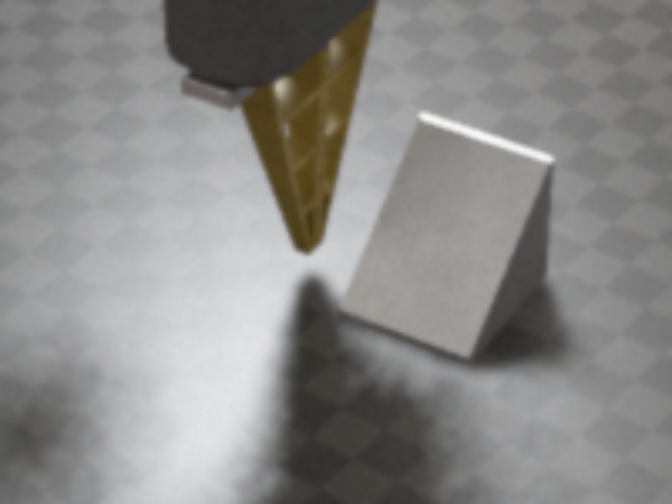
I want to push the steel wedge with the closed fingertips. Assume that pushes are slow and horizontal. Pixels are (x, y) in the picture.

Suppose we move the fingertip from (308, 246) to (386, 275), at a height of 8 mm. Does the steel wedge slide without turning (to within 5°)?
No
